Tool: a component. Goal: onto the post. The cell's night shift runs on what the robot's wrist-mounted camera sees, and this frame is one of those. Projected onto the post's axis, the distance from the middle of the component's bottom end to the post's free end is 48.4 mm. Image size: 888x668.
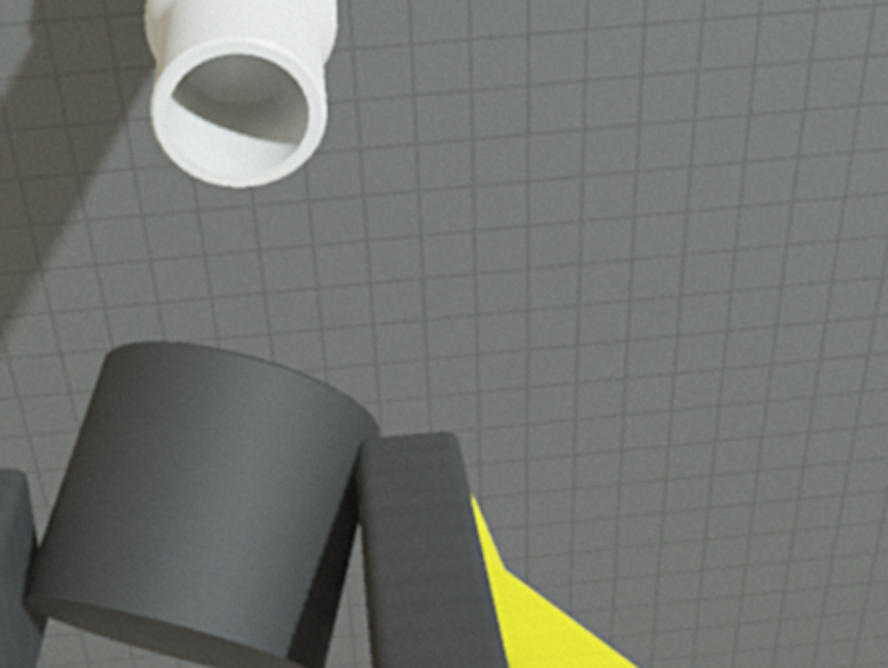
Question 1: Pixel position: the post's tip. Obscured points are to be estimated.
(238, 116)
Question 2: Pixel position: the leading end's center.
(242, 396)
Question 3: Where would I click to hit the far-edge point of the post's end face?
(237, 185)
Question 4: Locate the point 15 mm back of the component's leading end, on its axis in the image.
(194, 563)
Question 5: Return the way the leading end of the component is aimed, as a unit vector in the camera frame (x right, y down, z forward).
[0.22, -0.86, 0.47]
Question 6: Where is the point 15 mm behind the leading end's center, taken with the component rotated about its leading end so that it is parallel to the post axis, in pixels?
(240, 523)
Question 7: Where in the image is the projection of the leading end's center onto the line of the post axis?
(231, 388)
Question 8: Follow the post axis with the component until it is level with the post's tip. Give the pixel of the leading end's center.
(247, 123)
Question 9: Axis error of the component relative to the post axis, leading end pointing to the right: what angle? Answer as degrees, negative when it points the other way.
15
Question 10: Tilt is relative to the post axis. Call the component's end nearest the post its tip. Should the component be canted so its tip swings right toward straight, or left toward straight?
Left
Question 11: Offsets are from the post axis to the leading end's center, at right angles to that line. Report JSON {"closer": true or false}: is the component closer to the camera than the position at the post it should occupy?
{"closer": false}
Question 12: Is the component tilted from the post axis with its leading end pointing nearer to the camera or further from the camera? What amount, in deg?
32 degrees nearer
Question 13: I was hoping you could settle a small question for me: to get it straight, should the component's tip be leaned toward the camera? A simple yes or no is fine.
No
